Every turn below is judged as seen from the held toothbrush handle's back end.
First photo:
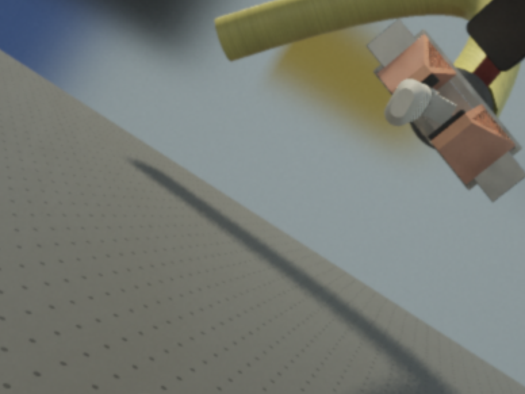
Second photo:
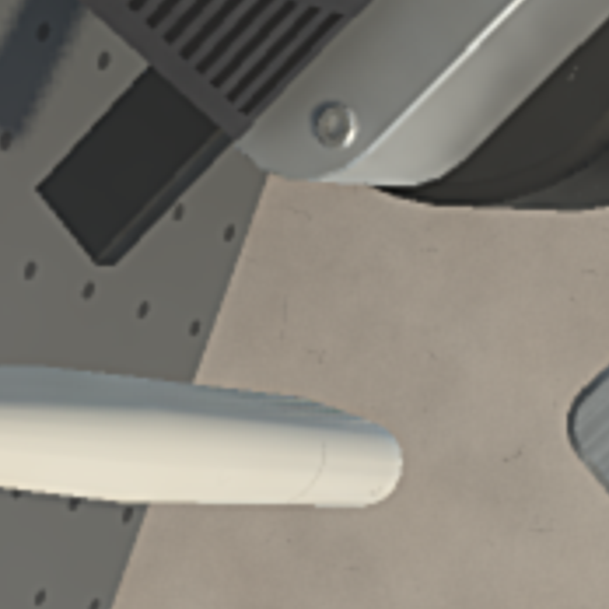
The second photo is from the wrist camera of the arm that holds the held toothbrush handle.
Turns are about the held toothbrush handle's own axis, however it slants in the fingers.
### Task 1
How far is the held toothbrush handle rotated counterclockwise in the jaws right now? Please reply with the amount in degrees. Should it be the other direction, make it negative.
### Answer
-21
